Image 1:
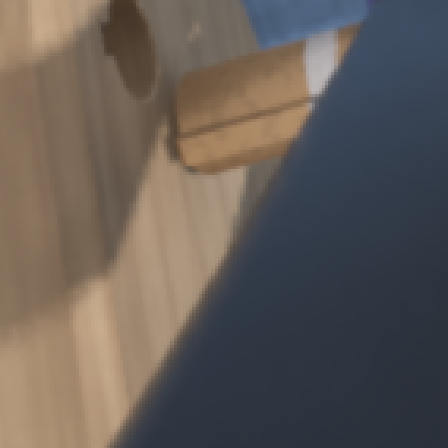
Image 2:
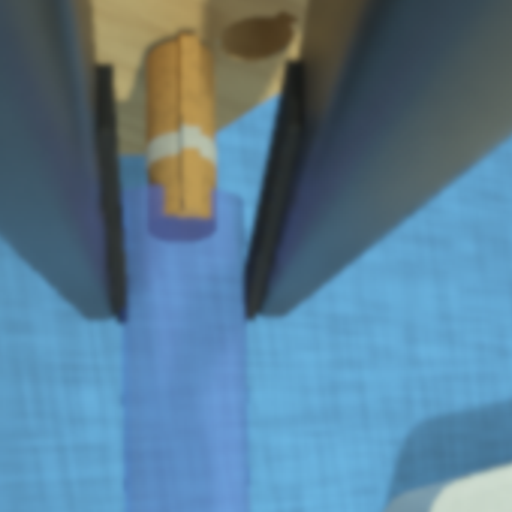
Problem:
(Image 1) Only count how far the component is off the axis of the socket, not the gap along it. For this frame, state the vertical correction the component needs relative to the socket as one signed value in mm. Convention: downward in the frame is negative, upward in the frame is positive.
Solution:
+6 mm
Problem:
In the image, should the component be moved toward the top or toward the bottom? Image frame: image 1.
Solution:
Top
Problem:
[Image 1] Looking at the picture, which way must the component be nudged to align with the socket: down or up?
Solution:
Up
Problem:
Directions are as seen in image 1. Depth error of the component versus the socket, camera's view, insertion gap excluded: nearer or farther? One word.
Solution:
farther
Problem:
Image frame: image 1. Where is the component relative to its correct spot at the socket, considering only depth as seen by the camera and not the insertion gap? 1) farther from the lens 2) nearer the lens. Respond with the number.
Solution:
1
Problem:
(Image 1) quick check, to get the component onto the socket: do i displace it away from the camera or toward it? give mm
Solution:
toward the camera, 5 mm
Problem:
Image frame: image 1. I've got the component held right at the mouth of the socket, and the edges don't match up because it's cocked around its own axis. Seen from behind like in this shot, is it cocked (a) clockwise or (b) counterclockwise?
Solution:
b
